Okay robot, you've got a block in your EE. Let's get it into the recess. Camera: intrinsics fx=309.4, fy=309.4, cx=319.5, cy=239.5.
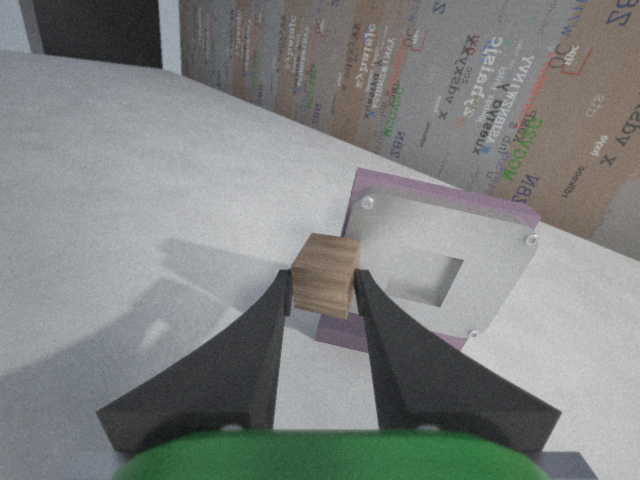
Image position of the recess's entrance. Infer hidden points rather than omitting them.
(421, 278)
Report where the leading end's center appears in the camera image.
(335, 256)
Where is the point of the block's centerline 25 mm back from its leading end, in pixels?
(321, 289)
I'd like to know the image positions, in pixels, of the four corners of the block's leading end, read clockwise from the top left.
(312, 232), (361, 239), (358, 279), (313, 271)
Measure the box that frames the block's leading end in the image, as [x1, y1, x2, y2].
[312, 232, 361, 279]
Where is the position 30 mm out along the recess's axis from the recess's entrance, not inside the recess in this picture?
(432, 320)
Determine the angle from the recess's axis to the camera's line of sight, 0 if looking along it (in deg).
36°
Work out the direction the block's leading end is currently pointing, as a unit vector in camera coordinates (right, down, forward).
[0.29, -0.51, 0.81]
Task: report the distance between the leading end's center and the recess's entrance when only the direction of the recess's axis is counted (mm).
2.7 mm
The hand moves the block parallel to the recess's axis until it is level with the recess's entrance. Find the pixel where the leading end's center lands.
(336, 253)
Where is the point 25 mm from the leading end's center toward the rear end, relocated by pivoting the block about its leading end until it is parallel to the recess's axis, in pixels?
(330, 287)
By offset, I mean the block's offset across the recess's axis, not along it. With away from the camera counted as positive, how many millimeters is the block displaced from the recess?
-16.6 mm
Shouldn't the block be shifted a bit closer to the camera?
No
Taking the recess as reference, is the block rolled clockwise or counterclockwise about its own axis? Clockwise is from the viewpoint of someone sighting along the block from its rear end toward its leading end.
Counterclockwise
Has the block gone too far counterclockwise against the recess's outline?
Yes
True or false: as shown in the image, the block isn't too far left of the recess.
False
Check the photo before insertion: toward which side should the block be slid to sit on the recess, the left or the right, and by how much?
The right, 41.1 mm
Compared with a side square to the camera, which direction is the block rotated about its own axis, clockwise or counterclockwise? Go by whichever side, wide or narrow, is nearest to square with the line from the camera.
Counterclockwise
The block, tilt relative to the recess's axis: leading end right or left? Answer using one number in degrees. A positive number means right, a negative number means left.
10
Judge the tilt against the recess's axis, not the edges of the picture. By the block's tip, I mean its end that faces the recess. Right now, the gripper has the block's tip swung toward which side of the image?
Right
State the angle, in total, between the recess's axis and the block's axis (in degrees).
10°
